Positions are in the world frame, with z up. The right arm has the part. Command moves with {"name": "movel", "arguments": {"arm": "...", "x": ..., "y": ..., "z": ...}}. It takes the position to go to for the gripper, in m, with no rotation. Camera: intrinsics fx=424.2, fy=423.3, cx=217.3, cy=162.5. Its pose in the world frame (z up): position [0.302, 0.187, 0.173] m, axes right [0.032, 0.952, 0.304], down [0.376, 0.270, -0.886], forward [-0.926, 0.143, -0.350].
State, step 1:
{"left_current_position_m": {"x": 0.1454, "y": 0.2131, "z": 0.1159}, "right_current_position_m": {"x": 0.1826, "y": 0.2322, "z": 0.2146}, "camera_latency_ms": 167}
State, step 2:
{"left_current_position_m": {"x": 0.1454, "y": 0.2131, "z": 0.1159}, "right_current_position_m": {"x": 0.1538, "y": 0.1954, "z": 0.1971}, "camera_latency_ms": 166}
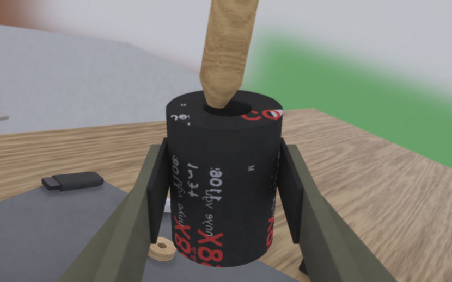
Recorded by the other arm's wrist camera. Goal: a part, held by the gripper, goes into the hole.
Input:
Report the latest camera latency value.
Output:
166 ms

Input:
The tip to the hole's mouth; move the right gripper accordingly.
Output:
{"name": "movel", "arguments": {"arm": "right", "x": 0.1543, "y": 0.1997, "z": 0.1977}}
